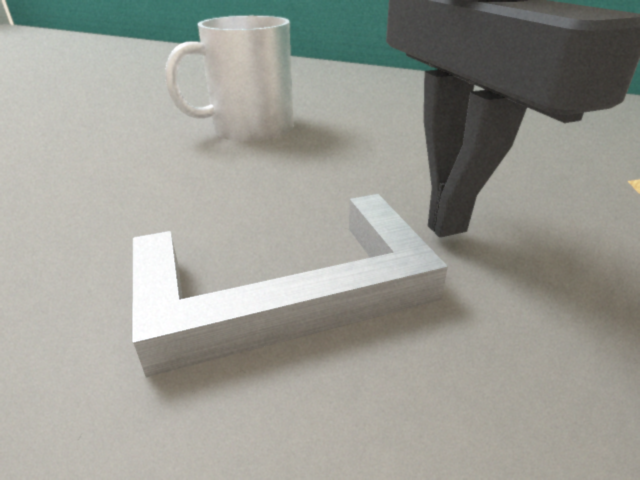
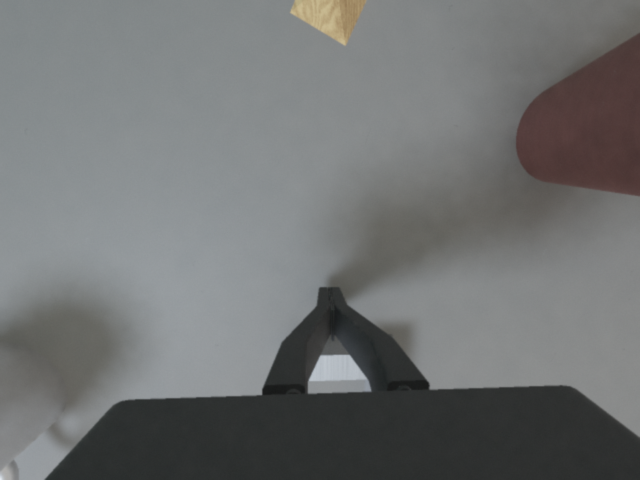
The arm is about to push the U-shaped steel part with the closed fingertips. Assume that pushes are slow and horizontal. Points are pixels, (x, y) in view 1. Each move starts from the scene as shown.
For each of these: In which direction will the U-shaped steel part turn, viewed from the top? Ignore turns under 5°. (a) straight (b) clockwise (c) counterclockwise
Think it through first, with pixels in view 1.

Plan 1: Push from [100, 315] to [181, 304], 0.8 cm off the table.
Center of mass: [290, 282]
Looking along the push, its line passes 0.1 cm right of the center of mass.
That leaves almost no lever to turn it.
Answer: a

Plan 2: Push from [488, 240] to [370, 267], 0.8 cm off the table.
Center of mass: [290, 282]
Looking along the push, its line passes 0.1 cm right of the center of mass.
That leaves almost no lever to turn it.
Answer: a

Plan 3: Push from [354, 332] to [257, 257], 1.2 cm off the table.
Center of mass: [290, 282]
Looking along the push, its line passes 0.1 cm left of the center of mass.
That leaves almost no lever to turn it.
Answer: a
